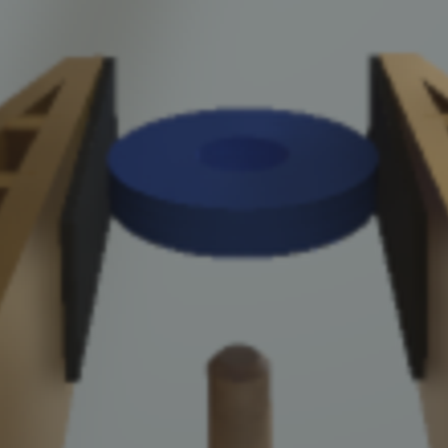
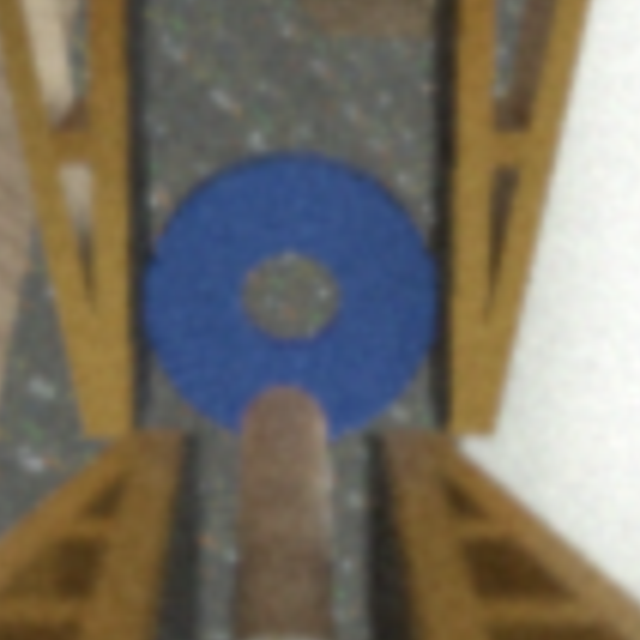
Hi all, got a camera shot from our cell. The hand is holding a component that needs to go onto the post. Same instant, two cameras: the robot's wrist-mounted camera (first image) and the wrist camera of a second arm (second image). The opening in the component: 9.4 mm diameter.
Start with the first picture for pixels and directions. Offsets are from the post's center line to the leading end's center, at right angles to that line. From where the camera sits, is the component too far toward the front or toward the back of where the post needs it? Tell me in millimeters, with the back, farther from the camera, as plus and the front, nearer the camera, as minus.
-5 mm

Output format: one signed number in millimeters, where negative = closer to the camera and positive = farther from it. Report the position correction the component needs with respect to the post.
5
